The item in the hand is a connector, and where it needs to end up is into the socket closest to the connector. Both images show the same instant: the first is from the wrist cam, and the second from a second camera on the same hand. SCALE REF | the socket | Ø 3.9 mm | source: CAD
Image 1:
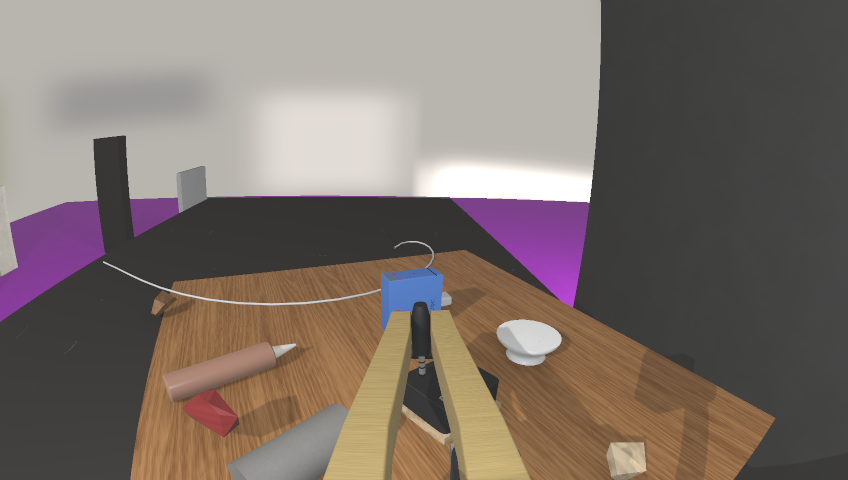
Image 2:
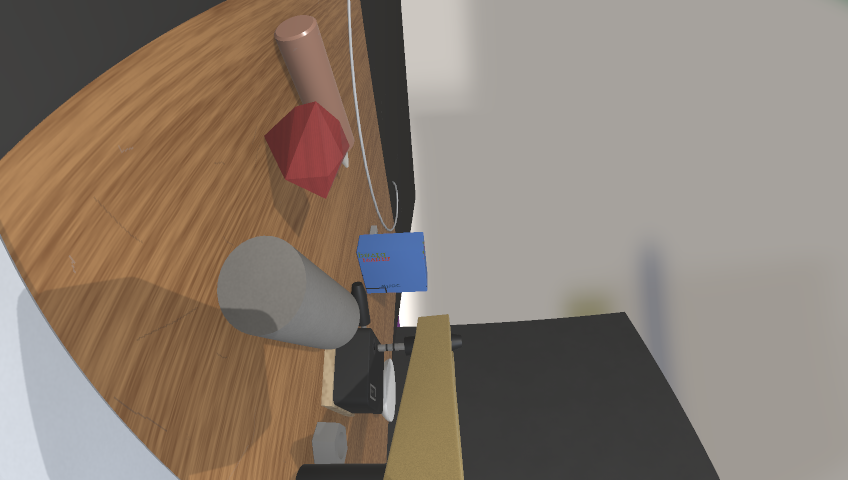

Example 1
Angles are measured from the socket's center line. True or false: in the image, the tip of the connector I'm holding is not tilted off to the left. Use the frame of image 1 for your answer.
True
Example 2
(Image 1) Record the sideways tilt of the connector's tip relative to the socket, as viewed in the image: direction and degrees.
Right, 4°
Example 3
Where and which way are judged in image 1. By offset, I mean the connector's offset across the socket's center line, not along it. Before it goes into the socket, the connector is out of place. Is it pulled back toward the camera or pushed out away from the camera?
Pulled back
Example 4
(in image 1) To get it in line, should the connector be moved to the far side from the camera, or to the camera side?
To the far side from the camera, 1.9 mm.
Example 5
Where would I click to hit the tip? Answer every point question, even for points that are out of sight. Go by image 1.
(422, 373)
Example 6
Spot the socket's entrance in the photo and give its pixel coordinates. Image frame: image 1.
(422, 374)
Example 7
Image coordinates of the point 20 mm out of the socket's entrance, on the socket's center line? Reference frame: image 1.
(423, 343)
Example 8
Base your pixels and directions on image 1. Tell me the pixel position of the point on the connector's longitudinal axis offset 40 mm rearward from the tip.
(420, 306)
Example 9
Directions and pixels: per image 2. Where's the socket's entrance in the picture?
(374, 346)
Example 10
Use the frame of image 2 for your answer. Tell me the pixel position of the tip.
(377, 348)
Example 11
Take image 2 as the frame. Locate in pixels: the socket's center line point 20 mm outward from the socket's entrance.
(414, 345)
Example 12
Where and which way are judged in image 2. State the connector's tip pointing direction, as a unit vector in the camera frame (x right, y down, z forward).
[-0.99, 0.11, 0.07]
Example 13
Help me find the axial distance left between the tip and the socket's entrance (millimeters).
2.1 mm
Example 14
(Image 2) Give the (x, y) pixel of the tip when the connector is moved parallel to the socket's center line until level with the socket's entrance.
(373, 348)
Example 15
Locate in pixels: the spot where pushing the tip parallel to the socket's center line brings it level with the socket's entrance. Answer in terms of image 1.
(422, 376)
